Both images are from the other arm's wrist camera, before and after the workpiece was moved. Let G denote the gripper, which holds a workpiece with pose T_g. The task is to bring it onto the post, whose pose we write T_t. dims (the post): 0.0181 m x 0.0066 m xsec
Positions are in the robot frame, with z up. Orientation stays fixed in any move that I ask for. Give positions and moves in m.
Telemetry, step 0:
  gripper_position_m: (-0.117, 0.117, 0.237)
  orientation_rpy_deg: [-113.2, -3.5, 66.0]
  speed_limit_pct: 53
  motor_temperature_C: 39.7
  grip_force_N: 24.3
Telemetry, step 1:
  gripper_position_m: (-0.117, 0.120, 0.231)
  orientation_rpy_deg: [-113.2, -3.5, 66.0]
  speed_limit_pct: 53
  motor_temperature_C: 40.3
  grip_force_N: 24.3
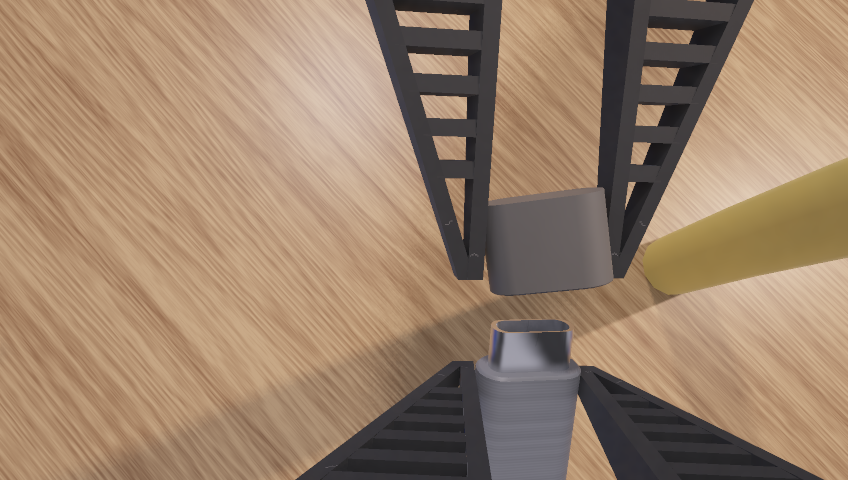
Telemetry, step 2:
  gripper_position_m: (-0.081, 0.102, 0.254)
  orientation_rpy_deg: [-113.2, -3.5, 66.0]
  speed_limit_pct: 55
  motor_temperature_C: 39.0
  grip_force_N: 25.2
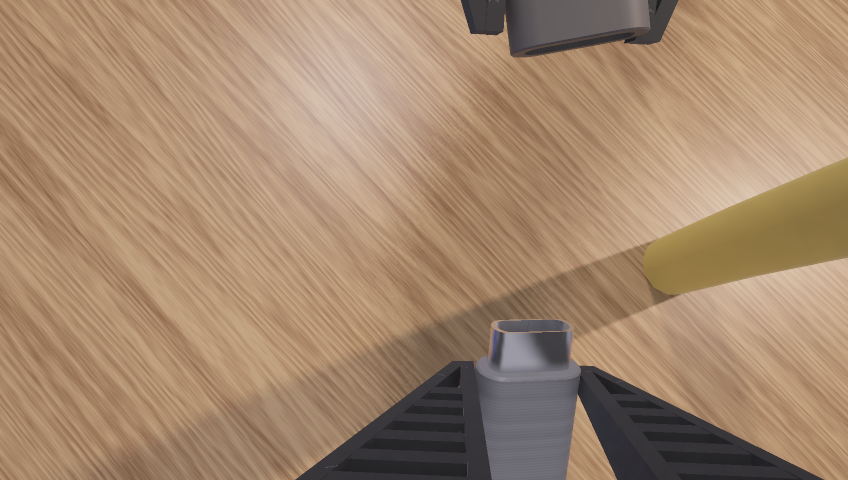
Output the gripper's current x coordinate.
-0.081

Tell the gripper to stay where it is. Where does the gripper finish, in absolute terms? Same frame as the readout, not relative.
(-0.081, 0.102, 0.254)

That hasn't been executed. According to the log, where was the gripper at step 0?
(-0.117, 0.117, 0.237)
